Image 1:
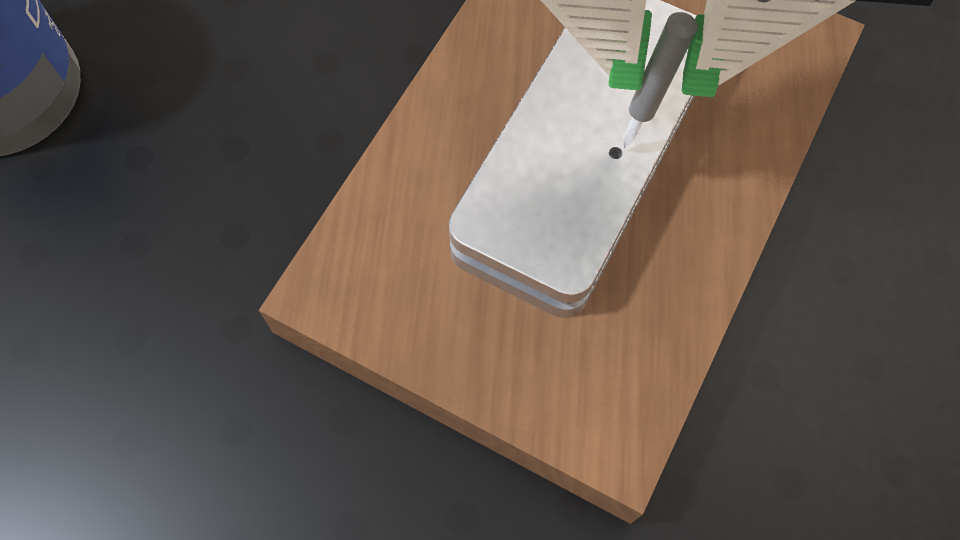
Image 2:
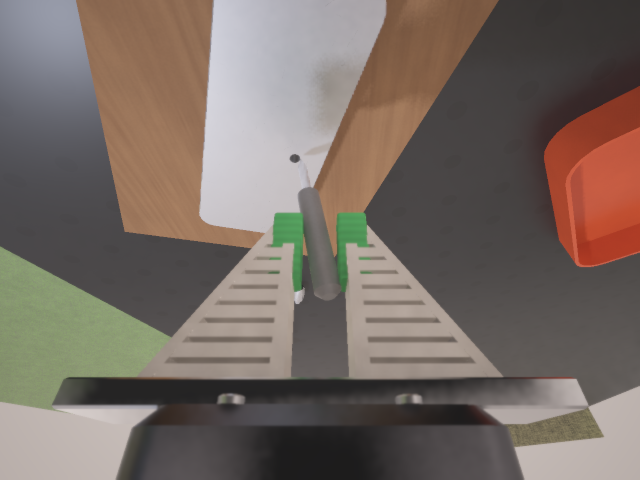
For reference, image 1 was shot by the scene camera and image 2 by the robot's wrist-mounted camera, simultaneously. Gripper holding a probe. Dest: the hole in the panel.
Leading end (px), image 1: (624, 147)
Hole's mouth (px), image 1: (615, 153)
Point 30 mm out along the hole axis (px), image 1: (630, 102)
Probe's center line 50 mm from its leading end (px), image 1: (667, 55)
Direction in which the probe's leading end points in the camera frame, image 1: [-0.09, 0.38, 0.92]
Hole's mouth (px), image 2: (294, 158)
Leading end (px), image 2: (300, 159)
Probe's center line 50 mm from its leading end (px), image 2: (320, 254)
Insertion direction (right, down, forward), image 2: [-0.08, -0.79, 0.61]
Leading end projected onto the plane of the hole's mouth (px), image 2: (300, 155)
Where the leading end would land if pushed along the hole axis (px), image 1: (623, 150)
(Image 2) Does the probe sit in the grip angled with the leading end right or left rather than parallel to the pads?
Left
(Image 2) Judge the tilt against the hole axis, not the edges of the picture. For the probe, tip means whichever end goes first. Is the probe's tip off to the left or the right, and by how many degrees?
The left, 5°
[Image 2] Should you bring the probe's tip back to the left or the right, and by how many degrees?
The right, 5°
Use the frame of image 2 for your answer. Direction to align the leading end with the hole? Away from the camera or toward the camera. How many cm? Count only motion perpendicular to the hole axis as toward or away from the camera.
Away, 0.12 cm
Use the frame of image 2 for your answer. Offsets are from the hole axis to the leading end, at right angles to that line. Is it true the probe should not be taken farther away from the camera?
No
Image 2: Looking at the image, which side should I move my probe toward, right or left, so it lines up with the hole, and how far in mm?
Left, 2.4 mm
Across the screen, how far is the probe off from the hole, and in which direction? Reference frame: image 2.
2.4 mm to the right
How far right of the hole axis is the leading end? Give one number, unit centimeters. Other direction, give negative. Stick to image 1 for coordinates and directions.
0.22
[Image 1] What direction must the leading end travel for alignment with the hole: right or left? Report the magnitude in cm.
Left, 0.22 cm
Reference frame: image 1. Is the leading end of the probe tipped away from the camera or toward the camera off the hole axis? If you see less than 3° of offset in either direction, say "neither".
neither
